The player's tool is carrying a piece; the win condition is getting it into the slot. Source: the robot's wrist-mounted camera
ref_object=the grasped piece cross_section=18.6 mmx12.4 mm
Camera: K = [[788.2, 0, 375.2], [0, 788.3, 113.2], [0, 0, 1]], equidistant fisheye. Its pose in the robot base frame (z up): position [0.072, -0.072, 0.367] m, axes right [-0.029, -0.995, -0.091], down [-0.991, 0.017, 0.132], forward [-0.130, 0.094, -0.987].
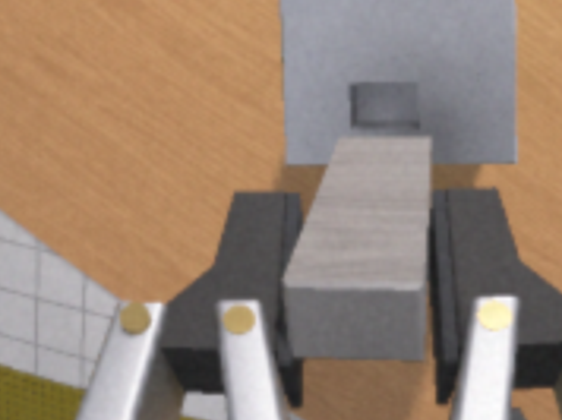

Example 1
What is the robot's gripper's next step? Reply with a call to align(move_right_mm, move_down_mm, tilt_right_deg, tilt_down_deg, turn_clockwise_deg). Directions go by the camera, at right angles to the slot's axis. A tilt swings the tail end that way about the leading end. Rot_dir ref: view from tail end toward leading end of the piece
align(-5.9, -3.5, -1, -8, -1)
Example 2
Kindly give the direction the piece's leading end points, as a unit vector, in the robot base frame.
[0.15, 0.01, -0.99]
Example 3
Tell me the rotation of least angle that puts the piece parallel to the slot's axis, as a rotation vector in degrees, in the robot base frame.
[0, 8, 0]
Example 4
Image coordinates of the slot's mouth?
[384, 106]
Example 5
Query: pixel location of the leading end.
[385, 165]
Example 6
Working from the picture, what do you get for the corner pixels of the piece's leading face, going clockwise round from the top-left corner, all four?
[343, 140], [426, 140], [427, 190], [345, 189]
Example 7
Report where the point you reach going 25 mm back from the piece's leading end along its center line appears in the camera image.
[376, 213]
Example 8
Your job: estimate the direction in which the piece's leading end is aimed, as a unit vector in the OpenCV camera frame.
[0.08, -0.28, 0.96]
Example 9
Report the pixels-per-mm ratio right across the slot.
3.4
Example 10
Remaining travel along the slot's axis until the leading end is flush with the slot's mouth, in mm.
Can't tell exactly when looking along the axis: roughly 63 to 87 mm. A look from the side would settle it.
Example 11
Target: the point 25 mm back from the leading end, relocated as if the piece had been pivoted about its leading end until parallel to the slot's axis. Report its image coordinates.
[374, 193]
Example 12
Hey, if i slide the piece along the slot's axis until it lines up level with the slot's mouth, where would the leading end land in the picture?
[404, 118]
